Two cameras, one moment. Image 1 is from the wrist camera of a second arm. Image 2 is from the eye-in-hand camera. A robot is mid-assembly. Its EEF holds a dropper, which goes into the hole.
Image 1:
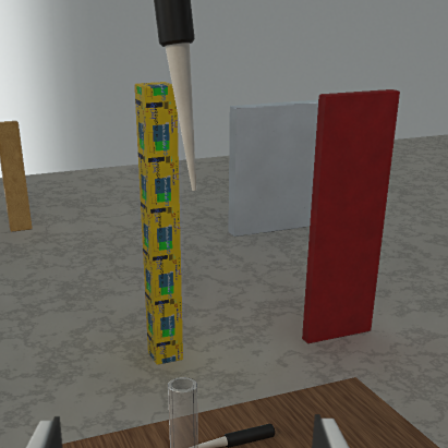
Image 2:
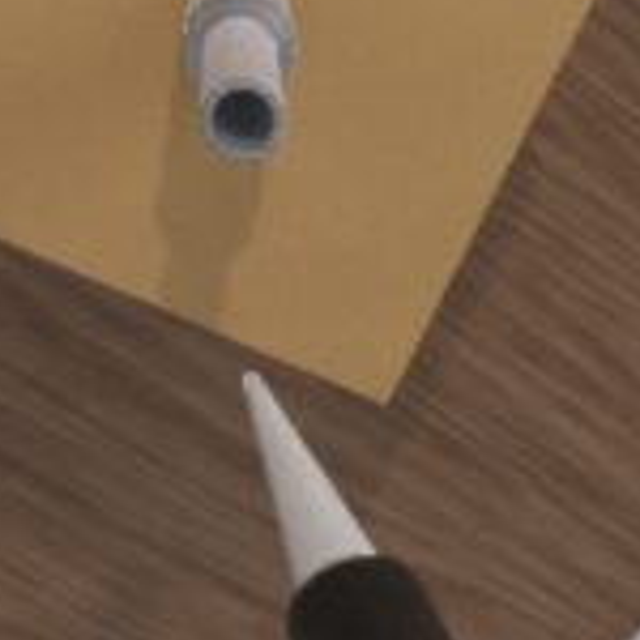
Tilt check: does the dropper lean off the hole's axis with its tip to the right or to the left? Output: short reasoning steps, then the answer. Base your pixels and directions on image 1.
Tip at (194, 190)
50 mm back along its center line: (176, 37)
If it were straight, that would be at (192, 36)
The difference has a component of 15.9 px to the left
At about 3.05 px/mm, that's 15.9 / 3.05 = 5.2 mm
Its back end leans asin(5.2 / 50) = 6° that way, so its tip points to the right
Answer: right
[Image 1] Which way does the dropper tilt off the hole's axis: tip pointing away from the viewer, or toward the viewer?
toward
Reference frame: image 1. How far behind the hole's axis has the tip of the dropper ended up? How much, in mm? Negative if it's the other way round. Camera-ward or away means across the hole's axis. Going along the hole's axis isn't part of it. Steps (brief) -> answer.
Image 1: tip at (194, 190), hole at (182, 384)
Image 2: tip at (250, 379), hole at (243, 120)
Let g be the gap along the axis, d the offset away from image 1's camera, and s the offset to the right in image 1
s ≈ 5.8 mm
In image 1 it looks 69.1 mm out along the axis: 0.86 g + 0.51 d - 0.01 s = 69.1
In image 2 it looks 26.0 mm out along the axis: 0.22 g + 0.81 d + 0.54 s = 26.0
Solving: g = 75.9 mm, d = 7.6 mm
Answer: 7.6
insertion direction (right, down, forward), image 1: [0.01, 0.88, 0.47]
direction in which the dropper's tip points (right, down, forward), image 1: [0.11, 0.93, 0.35]
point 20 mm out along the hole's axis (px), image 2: (244, 155)
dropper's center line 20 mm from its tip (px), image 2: (288, 463)
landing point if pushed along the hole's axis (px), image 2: (243, 190)
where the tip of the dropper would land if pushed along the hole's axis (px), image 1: (196, 373)
